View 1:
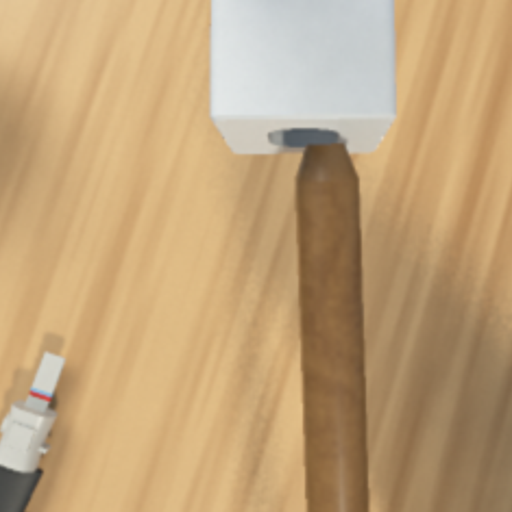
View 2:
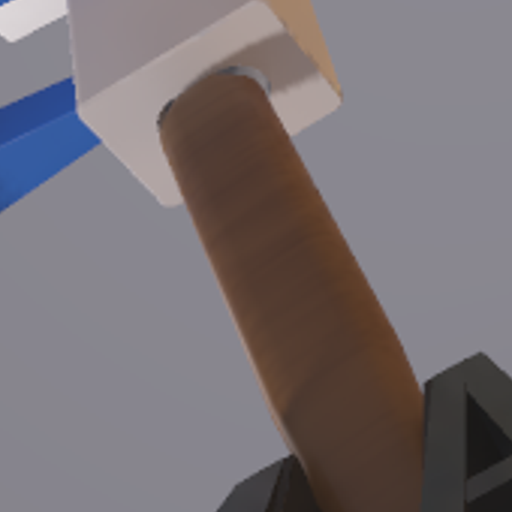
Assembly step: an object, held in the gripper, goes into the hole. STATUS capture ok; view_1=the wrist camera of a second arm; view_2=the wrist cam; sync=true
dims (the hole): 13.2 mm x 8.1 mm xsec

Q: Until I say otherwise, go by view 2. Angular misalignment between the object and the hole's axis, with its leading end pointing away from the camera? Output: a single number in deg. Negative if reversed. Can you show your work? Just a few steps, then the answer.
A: Leading end at (203, 98)
50 mm back along its center line: (358, 424)
If it were straight, that would be at (287, 486)
The difference has a component of 32.9 px nearer to the camera
At about 8.26 px/mm, that's 32.9 / 8.26 = 4.0 mm
Its back end leans asin(4.0 / 50) = 5° that way, so its leading end points further from the camera
Answer: 5
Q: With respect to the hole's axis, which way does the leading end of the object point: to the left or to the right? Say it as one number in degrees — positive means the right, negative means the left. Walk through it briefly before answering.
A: Leading end at (203, 98)
50 mm back along its center line: (358, 424)
If it were straight, that would be at (287, 486)
The difference has a component of 82.3 px to the right
At about 12.8 px/mm, that's 82.3 / 12.8 = 6.4 mm
Its back end leans asin(6.4 / 50) = 7° that way, so its leading end points to the left
Answer: -7
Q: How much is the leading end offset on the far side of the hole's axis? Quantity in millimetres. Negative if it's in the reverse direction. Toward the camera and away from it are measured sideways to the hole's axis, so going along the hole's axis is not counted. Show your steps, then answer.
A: View 2: leading end at (203, 98), hole at (214, 107)
View 1: leading end at (325, 144), hole at (303, 138)
Let g be the gap along the axis, d the offset away from view 2's camera, and s the offset to the right in view 2
s ≈ -0.9 mm
In view 2 it looks -1.3 mm out along the axis: 0.63 g + 0.77 d = -1.3
In view 1 it looks 0.7 mm out along the axis: 0.99 g - 0.06 d + 0.15 s = 0.7
Solving: g = 0.7 mm, d = -2.3 mm
Answer: -2.3
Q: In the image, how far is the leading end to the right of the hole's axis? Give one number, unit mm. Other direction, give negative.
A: -0.9
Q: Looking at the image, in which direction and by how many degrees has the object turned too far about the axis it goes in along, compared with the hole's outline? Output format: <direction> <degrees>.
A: clockwise 4
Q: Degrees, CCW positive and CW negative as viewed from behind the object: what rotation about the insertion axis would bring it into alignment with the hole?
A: 4°
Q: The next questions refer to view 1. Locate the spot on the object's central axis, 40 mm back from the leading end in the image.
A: (336, 486)
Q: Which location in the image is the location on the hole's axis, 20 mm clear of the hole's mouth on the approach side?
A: (305, 315)
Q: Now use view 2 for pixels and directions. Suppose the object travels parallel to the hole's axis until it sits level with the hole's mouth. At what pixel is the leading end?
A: (202, 94)
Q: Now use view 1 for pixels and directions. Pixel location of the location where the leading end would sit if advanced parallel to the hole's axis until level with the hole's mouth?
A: (325, 138)
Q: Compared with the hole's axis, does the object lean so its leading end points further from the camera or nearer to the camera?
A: Nearer
